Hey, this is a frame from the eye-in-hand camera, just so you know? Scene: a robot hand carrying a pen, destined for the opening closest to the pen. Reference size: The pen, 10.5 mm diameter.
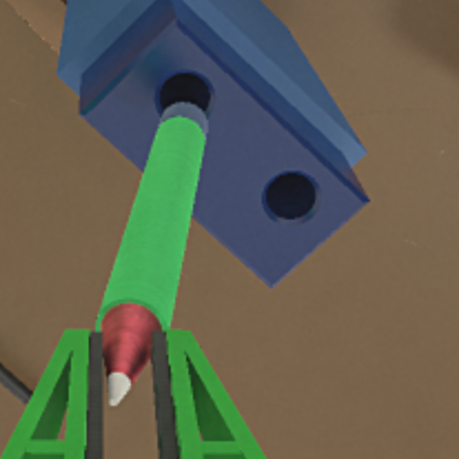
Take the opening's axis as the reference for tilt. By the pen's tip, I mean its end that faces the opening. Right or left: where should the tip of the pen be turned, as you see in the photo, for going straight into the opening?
left
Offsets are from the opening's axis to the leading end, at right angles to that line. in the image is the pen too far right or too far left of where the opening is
too far left
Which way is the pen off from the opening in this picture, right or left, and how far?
Left, 1 mm
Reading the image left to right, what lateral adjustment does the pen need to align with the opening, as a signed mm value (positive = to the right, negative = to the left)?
+1 mm
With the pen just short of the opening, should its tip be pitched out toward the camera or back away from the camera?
Out toward the camera
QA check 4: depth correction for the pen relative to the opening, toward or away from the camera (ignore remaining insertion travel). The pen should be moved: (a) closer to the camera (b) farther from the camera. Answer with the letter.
a
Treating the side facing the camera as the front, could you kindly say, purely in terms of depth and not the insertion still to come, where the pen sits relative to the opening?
Behind it
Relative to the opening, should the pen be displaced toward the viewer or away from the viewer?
Toward the viewer
